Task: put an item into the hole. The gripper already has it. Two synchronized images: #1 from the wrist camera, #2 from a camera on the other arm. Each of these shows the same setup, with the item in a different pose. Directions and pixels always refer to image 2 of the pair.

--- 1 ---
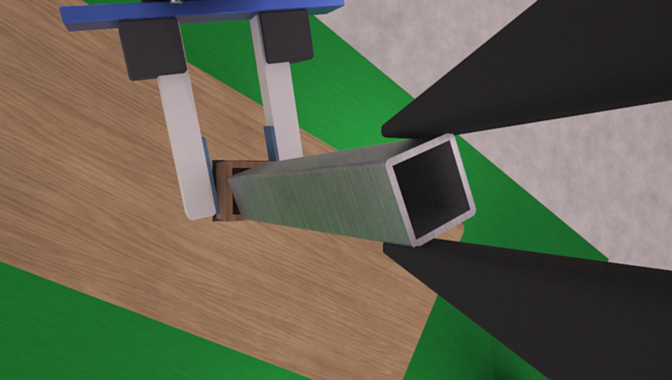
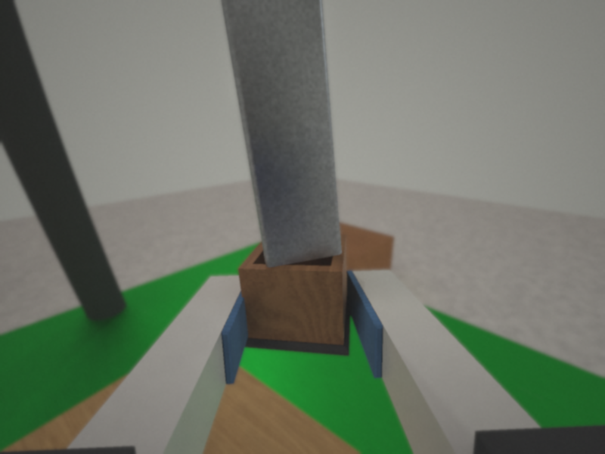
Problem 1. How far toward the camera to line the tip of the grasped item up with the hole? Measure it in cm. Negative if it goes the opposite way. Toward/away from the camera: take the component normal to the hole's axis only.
0.00
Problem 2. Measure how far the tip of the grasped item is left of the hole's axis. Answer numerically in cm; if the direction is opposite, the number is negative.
-0.01
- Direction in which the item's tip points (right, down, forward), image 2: [0.11, 0.94, 0.32]

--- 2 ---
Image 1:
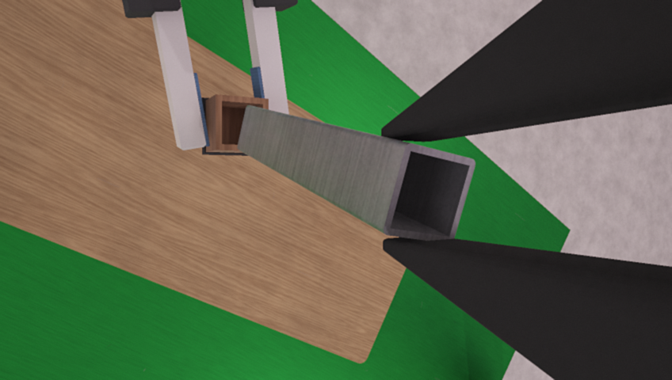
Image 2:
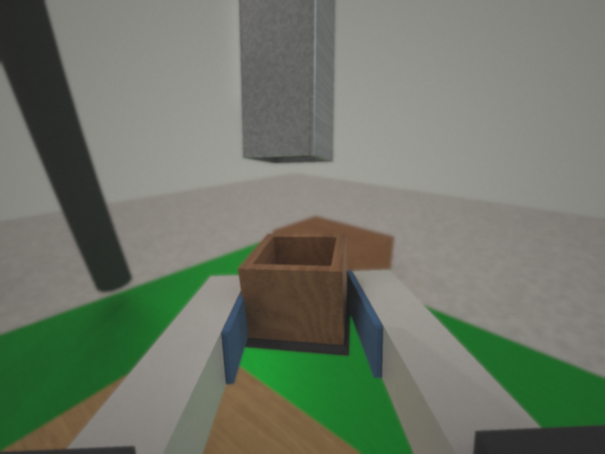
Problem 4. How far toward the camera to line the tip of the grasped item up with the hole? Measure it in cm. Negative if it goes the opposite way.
+0.61
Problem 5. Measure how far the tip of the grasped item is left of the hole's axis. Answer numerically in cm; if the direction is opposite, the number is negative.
+0.05
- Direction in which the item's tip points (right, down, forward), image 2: [0.00, 0.99, 0.13]

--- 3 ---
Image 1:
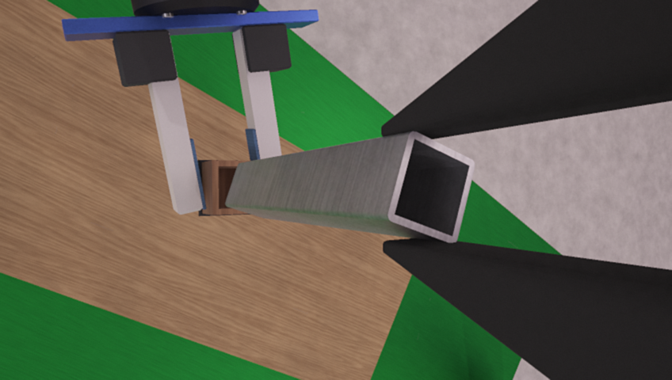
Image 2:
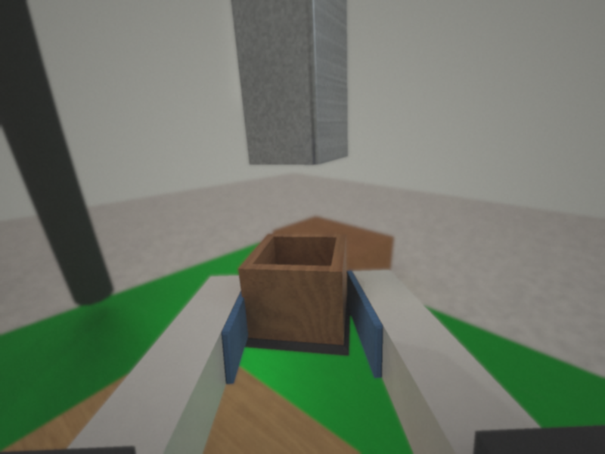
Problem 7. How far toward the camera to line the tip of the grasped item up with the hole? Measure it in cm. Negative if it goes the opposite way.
+0.15
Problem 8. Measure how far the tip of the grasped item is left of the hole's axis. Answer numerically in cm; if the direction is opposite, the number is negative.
-0.21
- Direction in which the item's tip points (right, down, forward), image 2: [0.06, 0.95, 0.31]

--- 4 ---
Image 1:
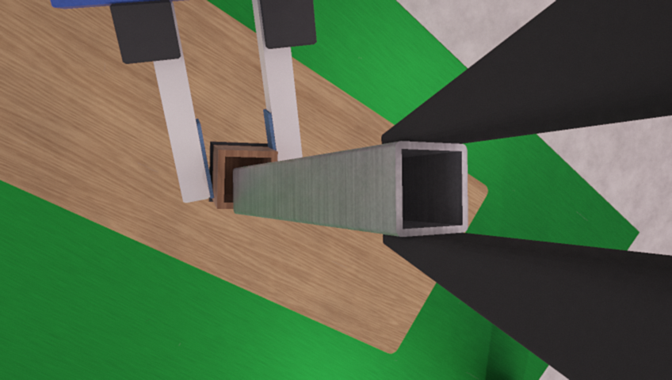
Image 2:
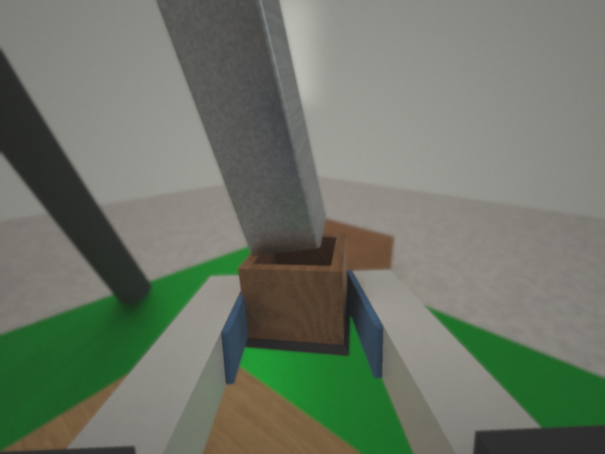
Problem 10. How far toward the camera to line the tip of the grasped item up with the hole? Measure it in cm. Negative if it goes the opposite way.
+0.48
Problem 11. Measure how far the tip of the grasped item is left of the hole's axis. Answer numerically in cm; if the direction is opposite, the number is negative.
+0.19
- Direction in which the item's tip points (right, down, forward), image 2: [0.23, 0.86, 0.46]

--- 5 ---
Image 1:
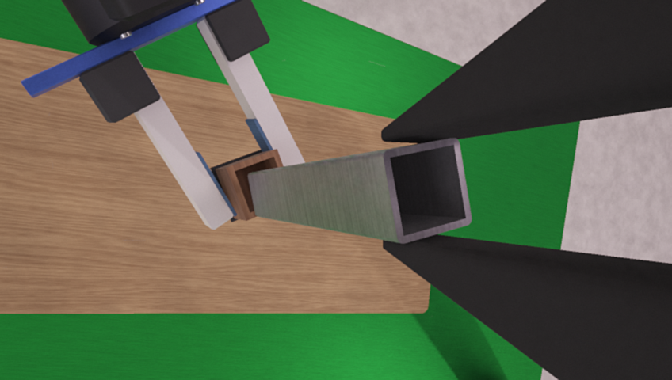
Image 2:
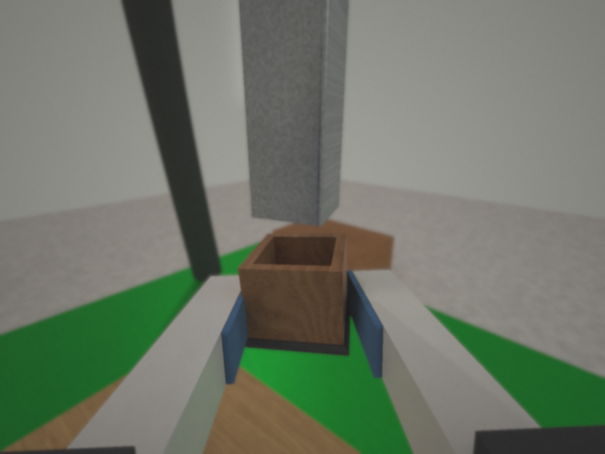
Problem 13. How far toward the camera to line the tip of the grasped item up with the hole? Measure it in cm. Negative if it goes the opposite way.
+0.35
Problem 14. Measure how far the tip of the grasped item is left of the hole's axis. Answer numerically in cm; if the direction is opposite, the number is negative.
-0.06
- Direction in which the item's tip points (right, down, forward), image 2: [0.00, 0.94, 0.35]

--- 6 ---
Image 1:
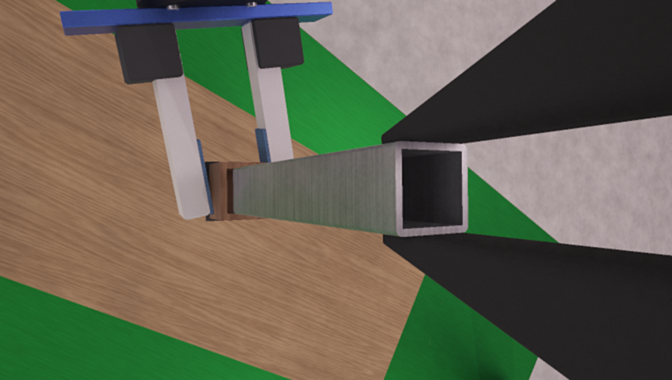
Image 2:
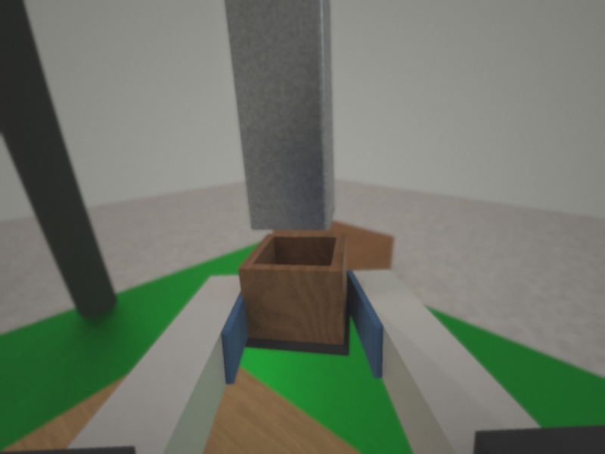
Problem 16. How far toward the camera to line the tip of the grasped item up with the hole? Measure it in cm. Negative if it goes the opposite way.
0.00
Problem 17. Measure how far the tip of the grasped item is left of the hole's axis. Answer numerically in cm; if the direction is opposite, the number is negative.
0.00
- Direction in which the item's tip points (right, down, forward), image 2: [0.06, 0.95, 0.31]
